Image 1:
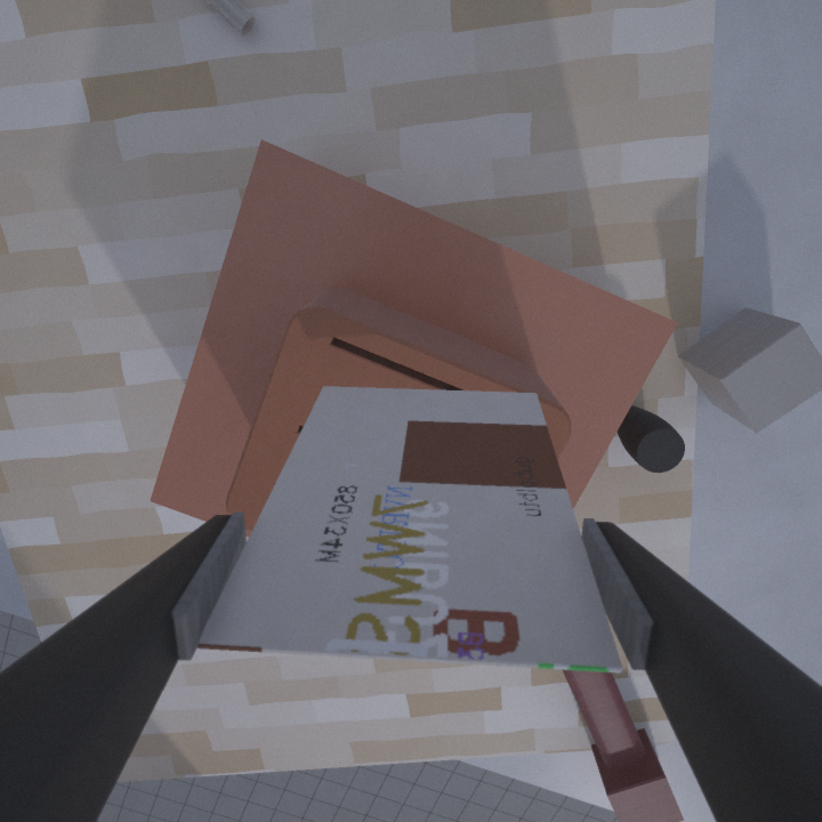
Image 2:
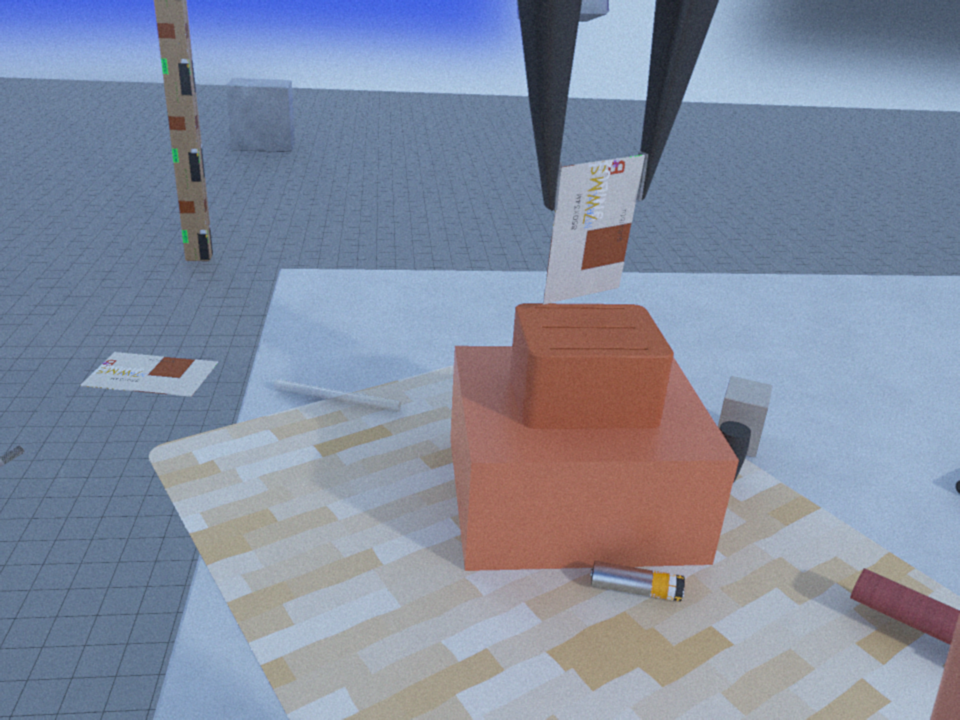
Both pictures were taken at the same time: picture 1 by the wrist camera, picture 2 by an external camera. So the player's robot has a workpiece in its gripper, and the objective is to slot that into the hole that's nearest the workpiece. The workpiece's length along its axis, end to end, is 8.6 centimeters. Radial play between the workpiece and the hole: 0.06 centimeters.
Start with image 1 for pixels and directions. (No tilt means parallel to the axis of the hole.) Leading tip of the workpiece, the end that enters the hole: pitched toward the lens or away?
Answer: Toward the lens
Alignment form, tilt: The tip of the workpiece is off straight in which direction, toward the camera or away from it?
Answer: The tip is off straight by 7° toward the camera.
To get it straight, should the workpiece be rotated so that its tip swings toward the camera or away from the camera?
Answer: Away from the camera
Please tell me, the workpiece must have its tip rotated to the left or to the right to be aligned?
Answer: To the left.
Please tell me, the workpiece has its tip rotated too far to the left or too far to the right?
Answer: Too far to the right.
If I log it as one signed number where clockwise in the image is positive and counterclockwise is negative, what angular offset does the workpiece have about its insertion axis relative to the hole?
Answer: -22°
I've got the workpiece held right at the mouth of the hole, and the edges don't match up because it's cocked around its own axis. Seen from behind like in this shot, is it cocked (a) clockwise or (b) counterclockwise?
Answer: b
